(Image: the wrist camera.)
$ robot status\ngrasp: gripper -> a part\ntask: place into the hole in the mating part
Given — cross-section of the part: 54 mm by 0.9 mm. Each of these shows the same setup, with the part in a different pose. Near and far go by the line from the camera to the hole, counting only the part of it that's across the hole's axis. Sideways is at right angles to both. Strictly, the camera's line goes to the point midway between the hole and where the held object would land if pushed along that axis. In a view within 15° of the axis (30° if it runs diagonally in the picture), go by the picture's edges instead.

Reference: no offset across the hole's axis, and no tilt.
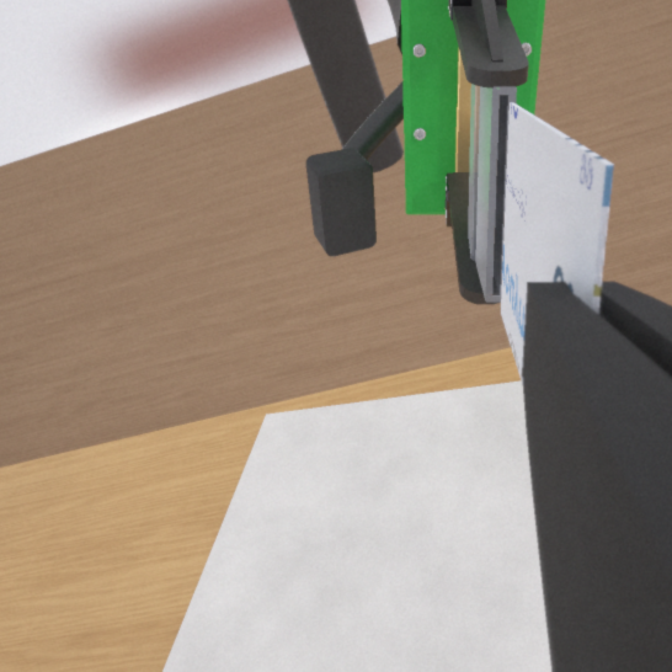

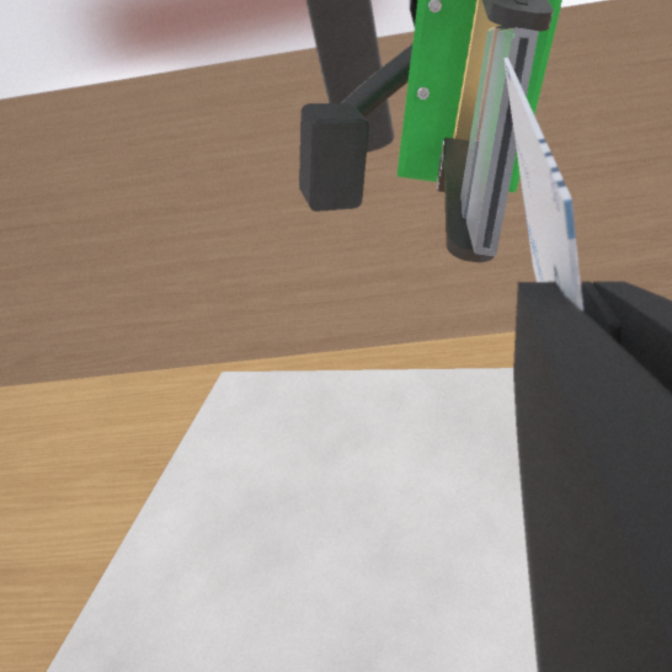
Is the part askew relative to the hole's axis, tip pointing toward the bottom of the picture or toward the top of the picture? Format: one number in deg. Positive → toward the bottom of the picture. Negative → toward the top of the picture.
-9
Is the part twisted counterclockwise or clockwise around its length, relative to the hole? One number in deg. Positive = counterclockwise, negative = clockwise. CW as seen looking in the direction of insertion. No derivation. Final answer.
20
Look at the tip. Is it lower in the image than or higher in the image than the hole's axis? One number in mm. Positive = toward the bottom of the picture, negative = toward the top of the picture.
3.1
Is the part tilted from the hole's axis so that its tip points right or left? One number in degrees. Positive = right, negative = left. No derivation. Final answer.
2
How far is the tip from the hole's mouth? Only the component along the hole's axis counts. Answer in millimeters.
Unclear from nearly end-on: roughly 11 to 30 mm. A look from the side would help.

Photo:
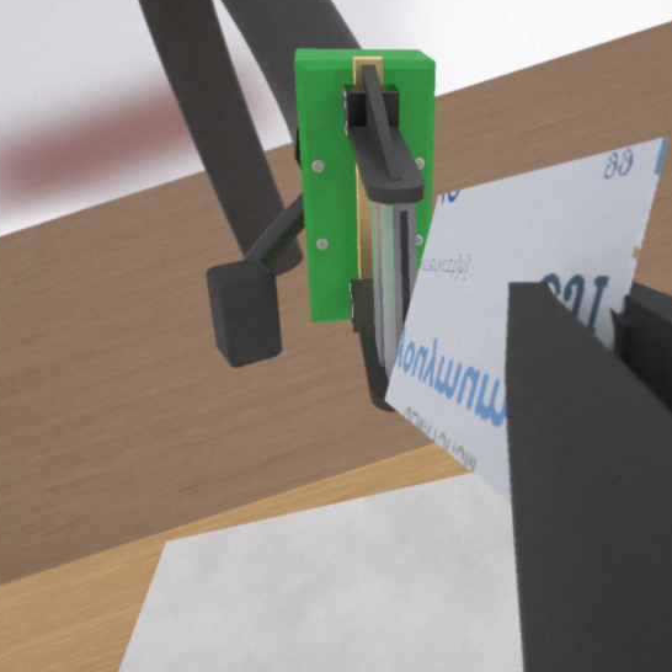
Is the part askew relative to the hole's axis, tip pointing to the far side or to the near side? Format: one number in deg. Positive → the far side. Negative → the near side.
3
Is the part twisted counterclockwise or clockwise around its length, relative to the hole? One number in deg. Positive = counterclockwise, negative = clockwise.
-19
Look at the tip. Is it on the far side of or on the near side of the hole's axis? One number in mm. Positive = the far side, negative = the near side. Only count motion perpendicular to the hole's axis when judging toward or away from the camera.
-6.1
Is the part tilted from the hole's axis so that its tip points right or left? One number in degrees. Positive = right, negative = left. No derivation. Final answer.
-12
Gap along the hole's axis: 14.9 mm

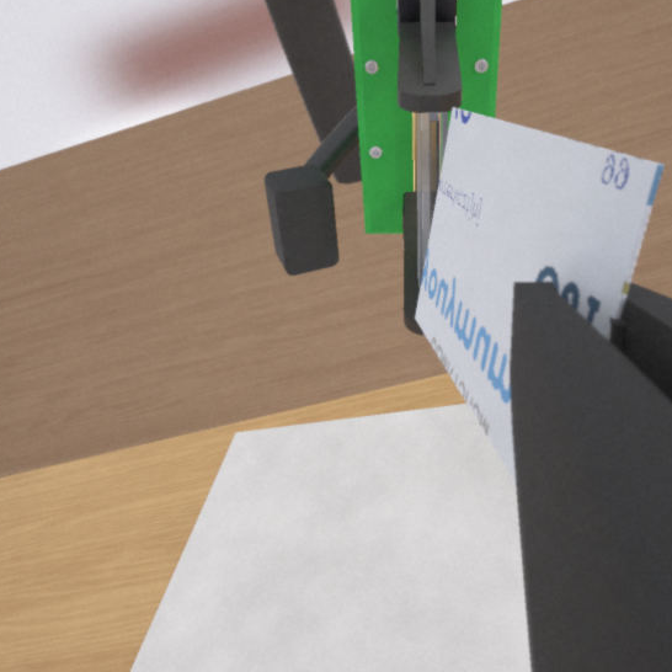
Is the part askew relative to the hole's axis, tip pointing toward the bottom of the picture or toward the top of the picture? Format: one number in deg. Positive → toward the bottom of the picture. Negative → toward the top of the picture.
0
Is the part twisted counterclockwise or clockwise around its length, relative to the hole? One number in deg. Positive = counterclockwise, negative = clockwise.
-10
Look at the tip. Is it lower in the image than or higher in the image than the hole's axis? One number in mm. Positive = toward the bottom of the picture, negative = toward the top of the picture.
-4.4
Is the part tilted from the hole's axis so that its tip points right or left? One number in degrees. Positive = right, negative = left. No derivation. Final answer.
-14
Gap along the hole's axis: 4.0 mm

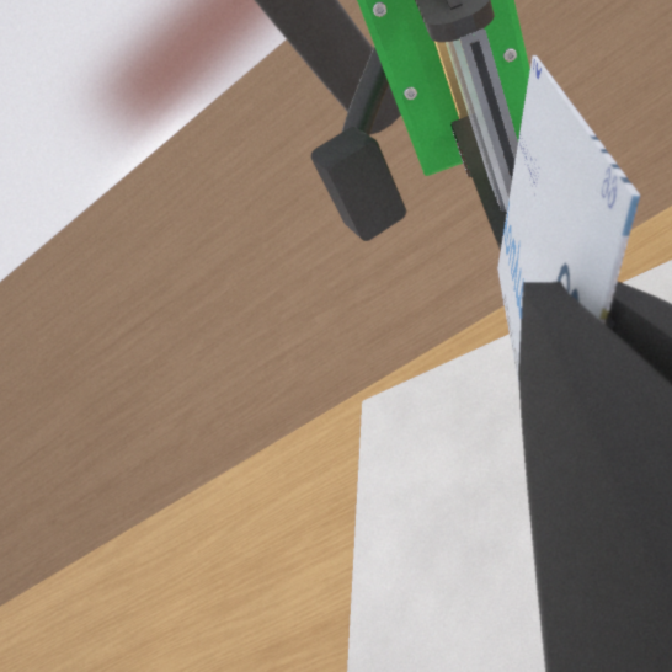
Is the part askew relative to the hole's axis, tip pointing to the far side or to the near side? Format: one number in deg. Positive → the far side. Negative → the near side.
-1
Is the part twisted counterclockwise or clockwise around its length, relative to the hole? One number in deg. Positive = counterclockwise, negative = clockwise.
-25
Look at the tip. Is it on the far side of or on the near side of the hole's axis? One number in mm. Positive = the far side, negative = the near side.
3.0
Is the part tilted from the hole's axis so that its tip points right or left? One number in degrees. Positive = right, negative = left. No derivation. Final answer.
4
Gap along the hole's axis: 6.7 mm

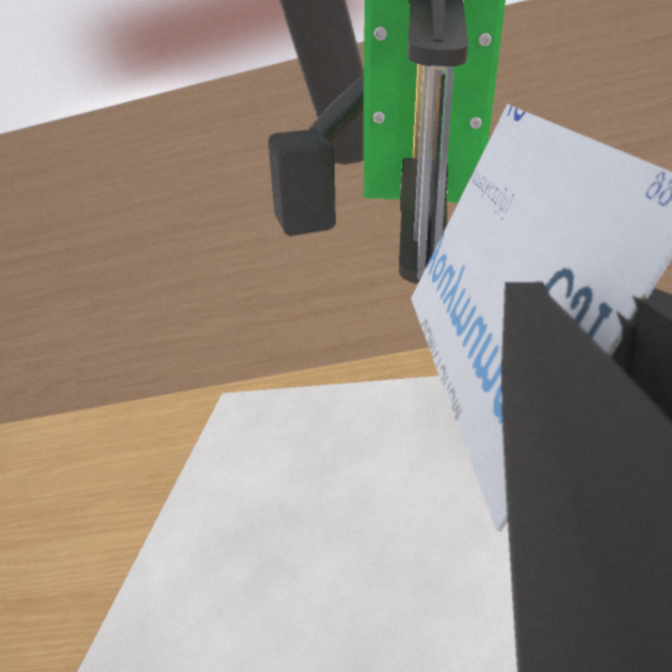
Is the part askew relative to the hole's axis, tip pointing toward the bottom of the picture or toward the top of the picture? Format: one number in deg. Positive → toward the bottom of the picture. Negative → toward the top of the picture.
-2
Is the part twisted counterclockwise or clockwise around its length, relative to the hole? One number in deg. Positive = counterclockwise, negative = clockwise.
-22
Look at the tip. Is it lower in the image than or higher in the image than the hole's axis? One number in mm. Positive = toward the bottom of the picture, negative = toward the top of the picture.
2.9
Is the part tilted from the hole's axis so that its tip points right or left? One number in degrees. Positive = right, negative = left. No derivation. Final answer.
-9
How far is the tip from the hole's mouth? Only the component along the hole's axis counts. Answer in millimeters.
Unclear from nearly end-on: roughly 16 to 35 mm. A look from the side would help.
